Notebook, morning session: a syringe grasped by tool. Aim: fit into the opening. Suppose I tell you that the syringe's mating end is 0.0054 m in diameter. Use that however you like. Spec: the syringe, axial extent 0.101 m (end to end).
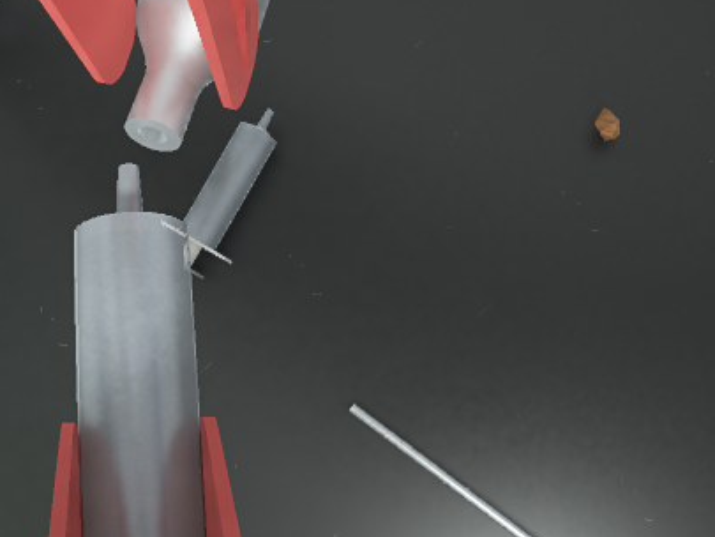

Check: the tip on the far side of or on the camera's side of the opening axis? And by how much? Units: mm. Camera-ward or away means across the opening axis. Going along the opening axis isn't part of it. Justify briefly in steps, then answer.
Tip at (128, 168), opening at (152, 135)
Gap along the axis ≈ 6.7 mm
Pushed straight in, it lands at (138, 141)
Its miss has a component of 10.9 px away from the camera
Scale that way ≈ 2.2 px/mm
Offset = 10.9 / 2.2 = 5.0 mm
Answer: Far side, 5.0 mm
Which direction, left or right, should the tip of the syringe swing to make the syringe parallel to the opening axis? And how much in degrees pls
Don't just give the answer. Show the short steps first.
Tip at (128, 168)
50 mm back along its center line: (138, 407)
If it were straight, that would be at (41, 391)
The difference has a component of 96.2 px right
At about 5.27 px/mm, that's 96.2 / 5.27 = 18.3 mm
Its back end leans asin(18.3 / 50) = 21° that way, so its tip points left
Answer: Right, 21°
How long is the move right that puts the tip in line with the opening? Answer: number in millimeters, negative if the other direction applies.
2.2
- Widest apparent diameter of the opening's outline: 29 px
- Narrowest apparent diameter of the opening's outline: 14 px
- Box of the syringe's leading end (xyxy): [118, 163, 138, 172]
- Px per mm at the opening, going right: 4.8
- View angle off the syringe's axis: 65°
